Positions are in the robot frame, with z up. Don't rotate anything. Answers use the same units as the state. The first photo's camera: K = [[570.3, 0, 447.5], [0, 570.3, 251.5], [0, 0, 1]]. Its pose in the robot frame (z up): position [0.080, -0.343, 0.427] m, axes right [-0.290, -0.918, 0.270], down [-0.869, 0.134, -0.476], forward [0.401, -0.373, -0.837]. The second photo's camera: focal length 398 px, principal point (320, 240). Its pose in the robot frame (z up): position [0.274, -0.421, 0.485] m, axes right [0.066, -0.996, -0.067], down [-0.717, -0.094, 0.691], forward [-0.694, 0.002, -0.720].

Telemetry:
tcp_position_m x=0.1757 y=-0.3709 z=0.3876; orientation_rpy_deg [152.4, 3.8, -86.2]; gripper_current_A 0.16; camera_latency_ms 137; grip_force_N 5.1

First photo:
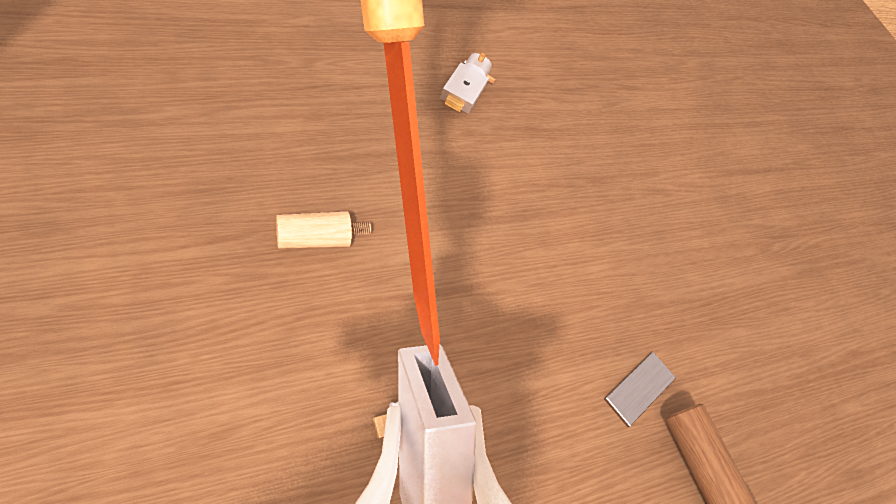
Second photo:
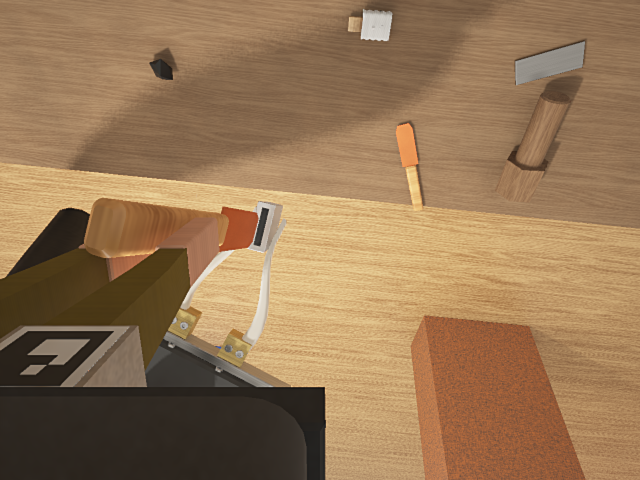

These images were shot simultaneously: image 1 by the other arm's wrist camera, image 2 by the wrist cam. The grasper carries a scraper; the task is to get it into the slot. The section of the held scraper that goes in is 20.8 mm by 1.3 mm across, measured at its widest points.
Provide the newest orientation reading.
[152.4, 3.8, -86.2]
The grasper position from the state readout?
x=0.1757 y=-0.3709 z=0.3876
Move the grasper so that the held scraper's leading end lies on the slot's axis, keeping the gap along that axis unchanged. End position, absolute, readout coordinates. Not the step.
x=0.1769 y=-0.3727 z=0.3866
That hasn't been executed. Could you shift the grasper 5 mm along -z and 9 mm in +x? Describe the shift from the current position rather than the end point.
x=0.0090 y=0.0000 z=-0.0050
